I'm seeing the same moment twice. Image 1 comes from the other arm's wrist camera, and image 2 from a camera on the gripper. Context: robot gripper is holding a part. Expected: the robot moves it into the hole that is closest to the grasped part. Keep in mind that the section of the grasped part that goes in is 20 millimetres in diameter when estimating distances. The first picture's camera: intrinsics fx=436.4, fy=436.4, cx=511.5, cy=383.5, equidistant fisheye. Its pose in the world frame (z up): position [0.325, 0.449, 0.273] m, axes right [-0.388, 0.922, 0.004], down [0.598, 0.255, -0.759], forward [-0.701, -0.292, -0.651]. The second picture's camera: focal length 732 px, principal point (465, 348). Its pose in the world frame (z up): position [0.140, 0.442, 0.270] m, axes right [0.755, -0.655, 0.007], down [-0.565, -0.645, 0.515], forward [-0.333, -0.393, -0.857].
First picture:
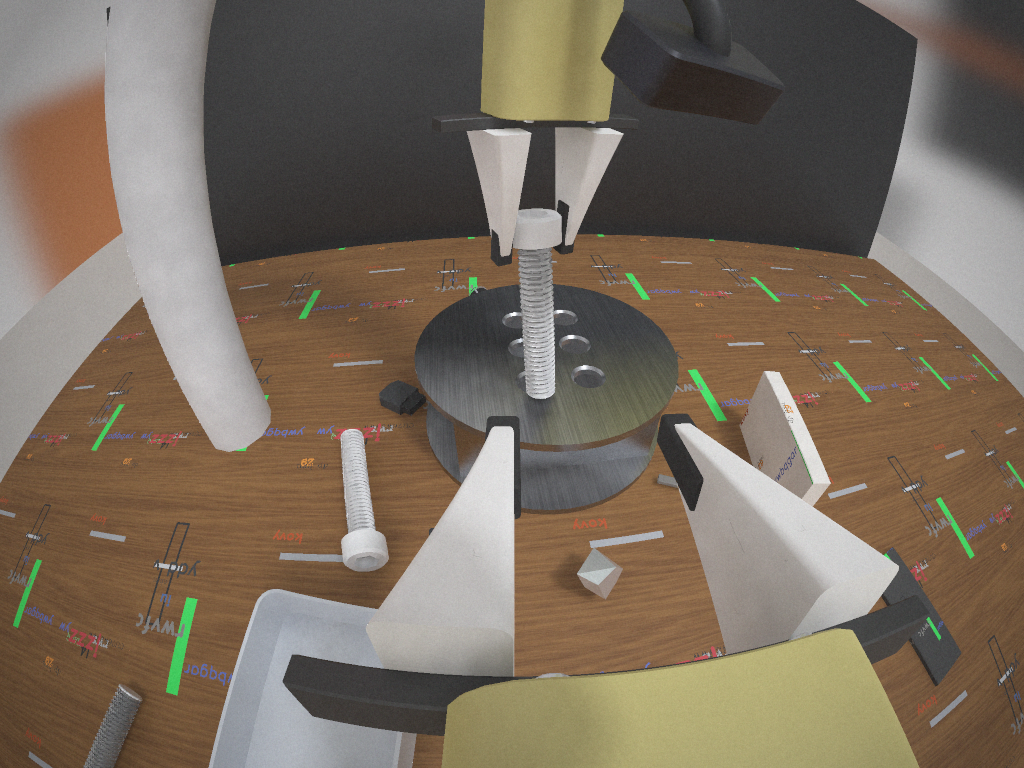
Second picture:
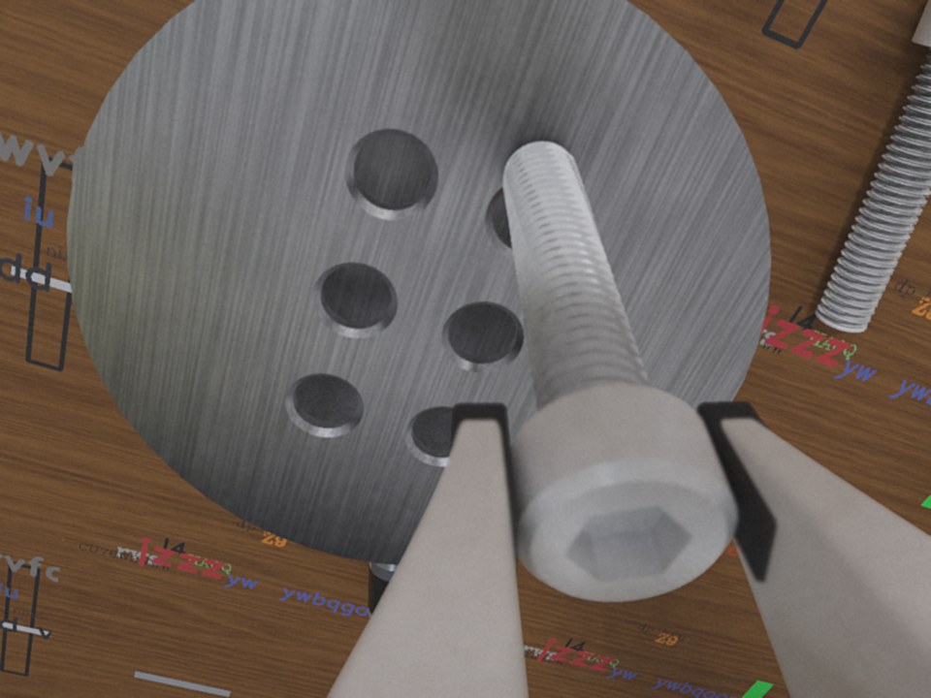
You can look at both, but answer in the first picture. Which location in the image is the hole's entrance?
(533, 381)
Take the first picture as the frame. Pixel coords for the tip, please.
(540, 390)
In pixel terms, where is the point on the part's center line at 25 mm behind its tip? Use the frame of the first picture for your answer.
(539, 358)
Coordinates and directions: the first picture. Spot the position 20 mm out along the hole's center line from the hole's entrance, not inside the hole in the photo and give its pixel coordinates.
(534, 358)
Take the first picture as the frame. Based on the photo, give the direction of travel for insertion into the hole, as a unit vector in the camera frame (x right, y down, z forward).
[0.00, 0.76, 0.65]
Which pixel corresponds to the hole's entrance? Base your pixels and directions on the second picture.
(530, 220)
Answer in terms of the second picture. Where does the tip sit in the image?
(539, 175)
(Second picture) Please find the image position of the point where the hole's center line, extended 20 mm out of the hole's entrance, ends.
(536, 249)
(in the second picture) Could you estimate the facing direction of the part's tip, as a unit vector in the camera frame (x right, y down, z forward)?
[-0.02, -0.62, 0.78]
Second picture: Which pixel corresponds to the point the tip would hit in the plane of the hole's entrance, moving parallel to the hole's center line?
(538, 173)
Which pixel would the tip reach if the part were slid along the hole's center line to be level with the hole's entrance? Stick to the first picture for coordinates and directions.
(540, 393)
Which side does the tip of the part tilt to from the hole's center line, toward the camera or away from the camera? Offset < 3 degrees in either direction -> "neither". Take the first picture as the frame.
Toward
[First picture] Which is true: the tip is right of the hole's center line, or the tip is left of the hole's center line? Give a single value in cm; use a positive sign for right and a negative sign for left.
0.5
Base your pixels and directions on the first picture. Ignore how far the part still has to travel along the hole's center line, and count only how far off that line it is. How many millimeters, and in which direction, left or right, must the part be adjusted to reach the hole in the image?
5 mm, left
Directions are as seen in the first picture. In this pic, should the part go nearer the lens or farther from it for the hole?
Farther
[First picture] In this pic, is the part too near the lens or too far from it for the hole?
Too near
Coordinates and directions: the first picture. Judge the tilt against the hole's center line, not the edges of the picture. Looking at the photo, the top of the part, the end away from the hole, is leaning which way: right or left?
left
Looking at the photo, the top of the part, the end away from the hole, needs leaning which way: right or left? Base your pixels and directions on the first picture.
right
